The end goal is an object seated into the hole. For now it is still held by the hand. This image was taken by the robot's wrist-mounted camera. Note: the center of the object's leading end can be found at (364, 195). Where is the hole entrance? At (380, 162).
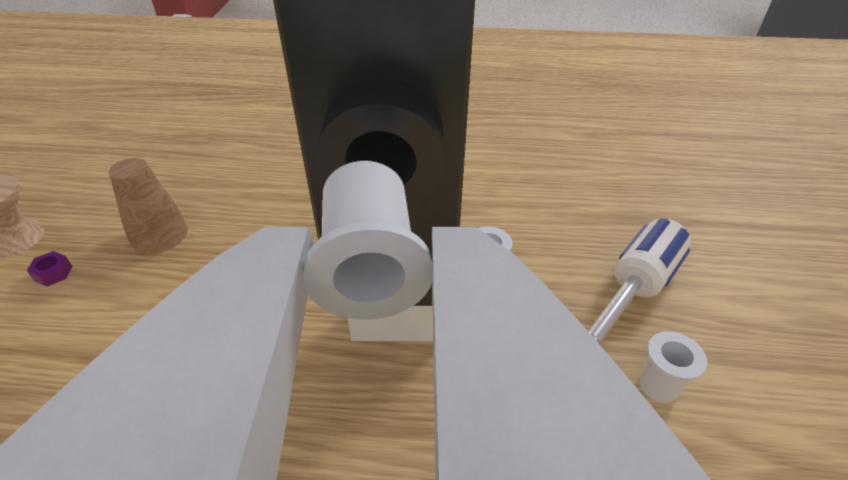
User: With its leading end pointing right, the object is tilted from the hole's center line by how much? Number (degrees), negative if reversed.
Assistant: -7
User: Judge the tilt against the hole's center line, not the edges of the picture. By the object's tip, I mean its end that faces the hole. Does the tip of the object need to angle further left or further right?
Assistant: Further right
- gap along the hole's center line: 18.1 mm
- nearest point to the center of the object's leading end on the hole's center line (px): (375, 211)
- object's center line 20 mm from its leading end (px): (368, 263)
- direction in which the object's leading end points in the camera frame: [-0.12, -0.68, 0.72]
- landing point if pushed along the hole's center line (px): (370, 146)
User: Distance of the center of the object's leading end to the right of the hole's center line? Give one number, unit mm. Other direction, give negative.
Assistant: -2.8
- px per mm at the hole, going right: 4.2
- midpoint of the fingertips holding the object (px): (372, 239)
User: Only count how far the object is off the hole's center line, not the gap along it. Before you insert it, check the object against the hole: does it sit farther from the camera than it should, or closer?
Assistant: Closer
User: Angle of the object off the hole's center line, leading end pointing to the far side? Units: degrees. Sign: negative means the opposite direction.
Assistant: +1
